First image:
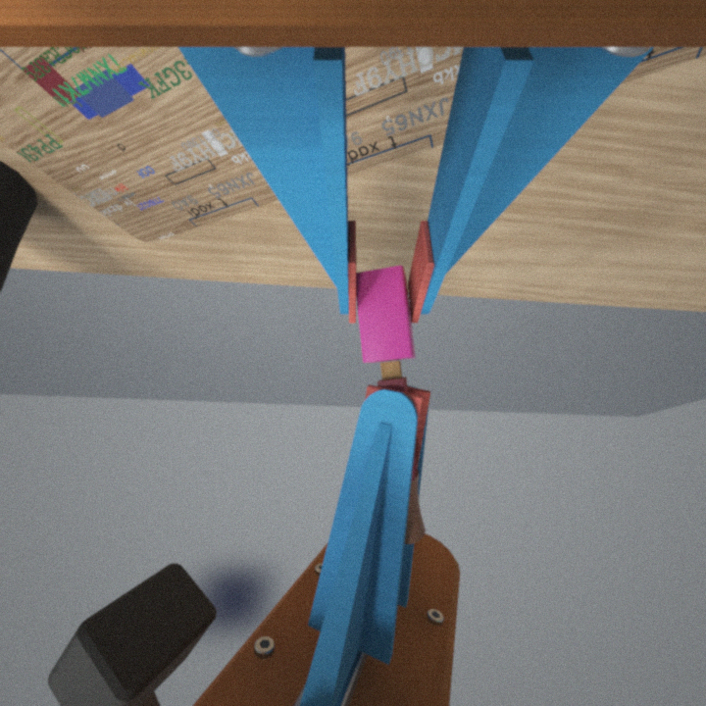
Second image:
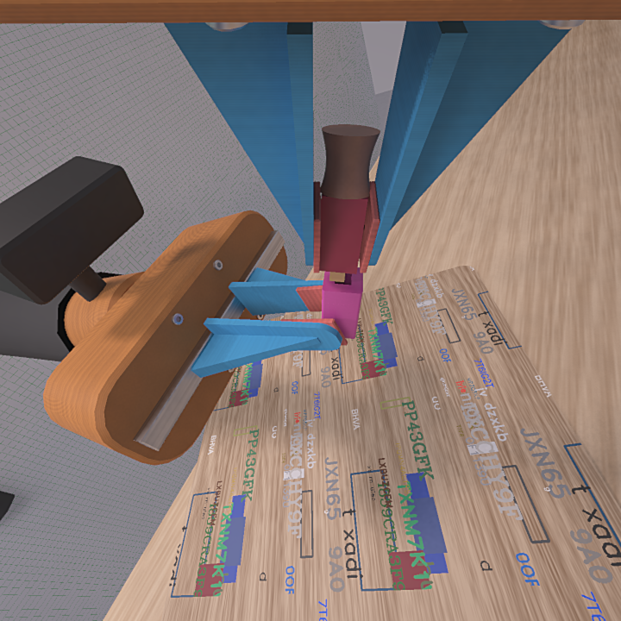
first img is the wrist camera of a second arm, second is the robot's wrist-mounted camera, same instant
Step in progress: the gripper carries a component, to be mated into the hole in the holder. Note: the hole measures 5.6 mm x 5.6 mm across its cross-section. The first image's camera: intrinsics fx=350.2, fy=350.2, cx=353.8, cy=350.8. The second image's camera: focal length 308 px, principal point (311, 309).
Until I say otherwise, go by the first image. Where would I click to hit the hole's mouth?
(390, 360)
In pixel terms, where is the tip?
(390, 361)
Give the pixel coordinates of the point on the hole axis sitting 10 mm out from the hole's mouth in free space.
(394, 396)
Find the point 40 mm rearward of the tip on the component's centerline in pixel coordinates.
(407, 511)
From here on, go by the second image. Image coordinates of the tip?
(337, 276)
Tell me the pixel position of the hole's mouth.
(343, 278)
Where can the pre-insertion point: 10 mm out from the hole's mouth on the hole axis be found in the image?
(345, 254)
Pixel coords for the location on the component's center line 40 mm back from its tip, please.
(348, 152)
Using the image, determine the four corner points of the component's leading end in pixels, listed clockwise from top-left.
(330, 271), (344, 272), (344, 282), (329, 281)
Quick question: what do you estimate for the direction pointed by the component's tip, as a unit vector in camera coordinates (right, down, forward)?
[-0.01, 0.68, 0.73]
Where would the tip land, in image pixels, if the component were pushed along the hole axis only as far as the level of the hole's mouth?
(337, 277)
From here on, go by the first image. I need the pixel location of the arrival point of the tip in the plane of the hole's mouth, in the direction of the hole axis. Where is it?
(390, 359)
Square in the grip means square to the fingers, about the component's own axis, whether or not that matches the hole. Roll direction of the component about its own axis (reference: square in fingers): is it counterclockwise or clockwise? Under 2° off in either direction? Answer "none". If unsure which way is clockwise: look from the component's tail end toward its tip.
clockwise
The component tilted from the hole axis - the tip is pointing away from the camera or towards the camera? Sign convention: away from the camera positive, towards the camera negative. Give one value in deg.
-0.8
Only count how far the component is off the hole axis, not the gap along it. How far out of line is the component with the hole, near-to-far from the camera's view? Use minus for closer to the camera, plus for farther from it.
-2.1 mm
